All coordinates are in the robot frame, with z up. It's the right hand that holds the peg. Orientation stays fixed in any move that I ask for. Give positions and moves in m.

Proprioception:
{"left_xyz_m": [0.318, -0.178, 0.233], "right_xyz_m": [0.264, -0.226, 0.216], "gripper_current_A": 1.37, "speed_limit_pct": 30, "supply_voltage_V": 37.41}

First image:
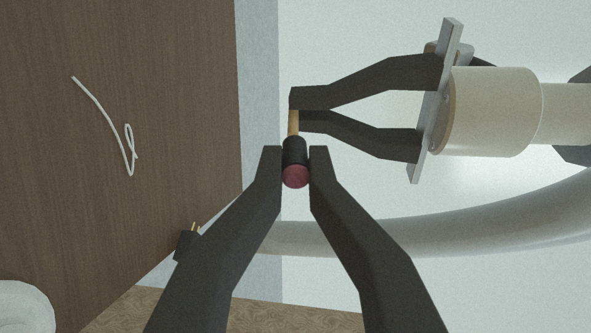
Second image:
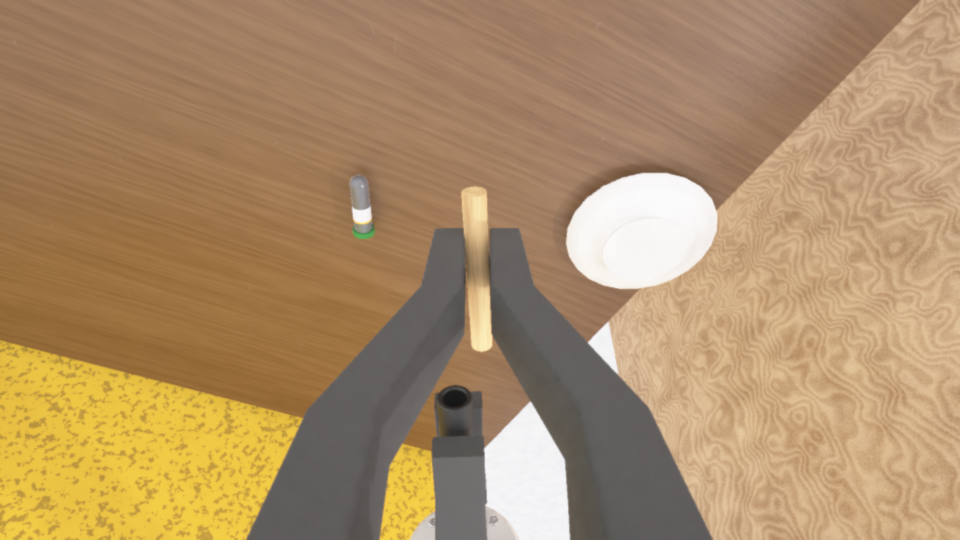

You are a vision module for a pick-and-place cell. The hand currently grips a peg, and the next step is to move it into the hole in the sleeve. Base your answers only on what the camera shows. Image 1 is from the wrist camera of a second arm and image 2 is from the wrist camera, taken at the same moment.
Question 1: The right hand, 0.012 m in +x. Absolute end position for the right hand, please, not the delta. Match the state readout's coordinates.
[0.276, -0.226, 0.216]
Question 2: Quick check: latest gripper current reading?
1.37 A
